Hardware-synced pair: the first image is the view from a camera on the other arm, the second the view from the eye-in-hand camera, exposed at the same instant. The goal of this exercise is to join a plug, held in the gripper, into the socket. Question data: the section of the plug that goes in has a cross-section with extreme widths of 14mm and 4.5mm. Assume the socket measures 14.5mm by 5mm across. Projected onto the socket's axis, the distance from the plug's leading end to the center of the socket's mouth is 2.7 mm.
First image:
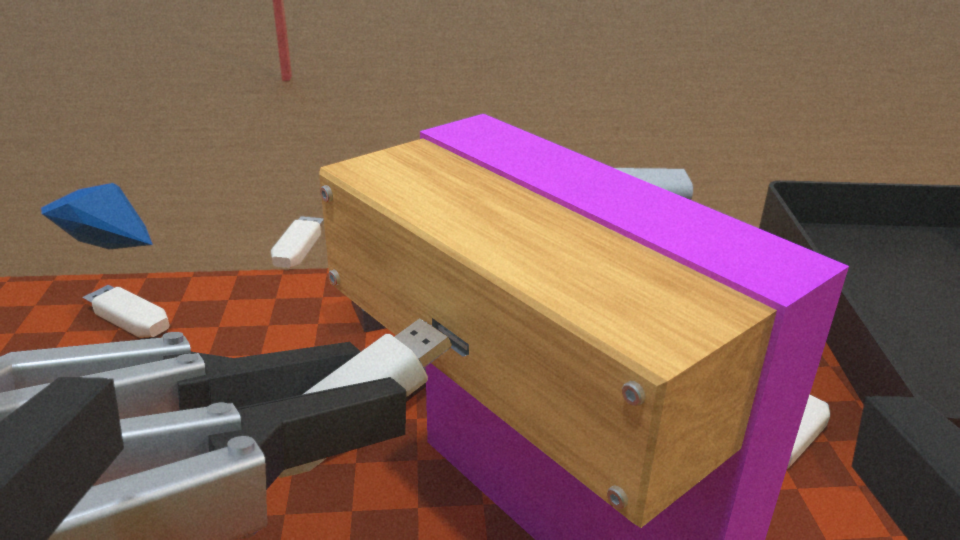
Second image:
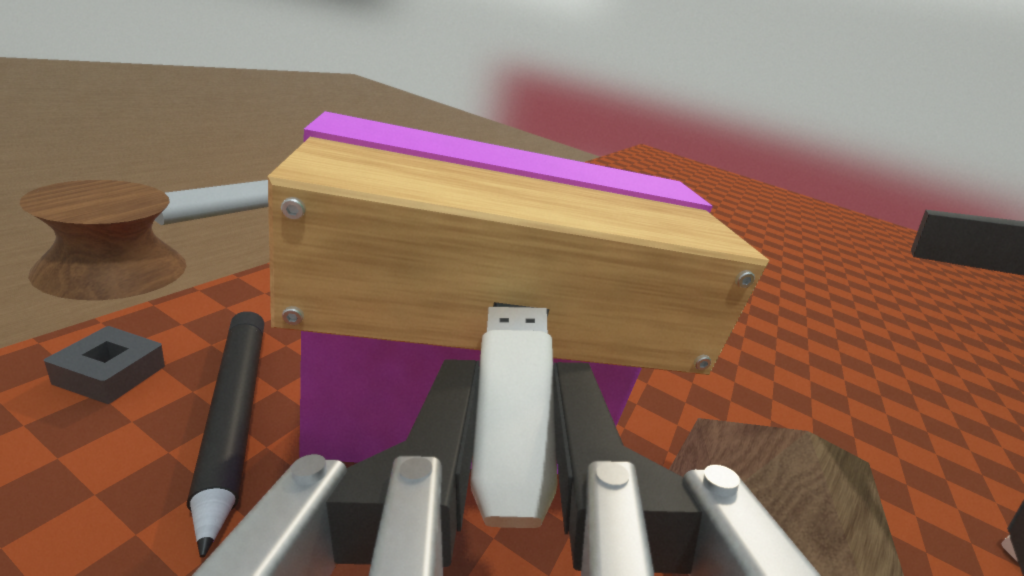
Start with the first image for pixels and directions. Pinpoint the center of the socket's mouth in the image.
(450, 338)

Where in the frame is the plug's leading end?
(437, 333)

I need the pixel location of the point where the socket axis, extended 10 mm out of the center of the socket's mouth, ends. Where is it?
(417, 354)

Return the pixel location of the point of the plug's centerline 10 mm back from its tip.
(404, 358)

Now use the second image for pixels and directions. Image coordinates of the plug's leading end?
(517, 312)

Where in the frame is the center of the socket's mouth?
(520, 313)

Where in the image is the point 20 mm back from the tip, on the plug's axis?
(515, 383)

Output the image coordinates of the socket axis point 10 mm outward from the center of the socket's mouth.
(525, 337)

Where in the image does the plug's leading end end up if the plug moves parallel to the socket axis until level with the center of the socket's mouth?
(516, 306)

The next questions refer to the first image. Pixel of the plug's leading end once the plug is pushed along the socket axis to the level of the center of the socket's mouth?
(446, 329)

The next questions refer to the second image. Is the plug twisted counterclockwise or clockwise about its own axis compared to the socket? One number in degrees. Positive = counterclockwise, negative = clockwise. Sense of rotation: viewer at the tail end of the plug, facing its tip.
13.0

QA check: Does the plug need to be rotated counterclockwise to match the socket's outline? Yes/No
No

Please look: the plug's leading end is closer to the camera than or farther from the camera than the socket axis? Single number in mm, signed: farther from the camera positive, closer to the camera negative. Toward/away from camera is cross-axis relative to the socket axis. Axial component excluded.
-2

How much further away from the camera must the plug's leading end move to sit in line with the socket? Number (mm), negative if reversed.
2

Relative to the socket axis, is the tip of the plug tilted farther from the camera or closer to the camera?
closer

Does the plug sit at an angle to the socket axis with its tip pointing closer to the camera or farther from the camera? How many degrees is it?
16.0 deg closer

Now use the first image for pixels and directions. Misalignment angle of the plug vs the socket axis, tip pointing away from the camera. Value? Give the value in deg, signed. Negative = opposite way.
-15.7

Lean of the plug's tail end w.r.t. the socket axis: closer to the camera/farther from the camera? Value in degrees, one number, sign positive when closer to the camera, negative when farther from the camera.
-15.7
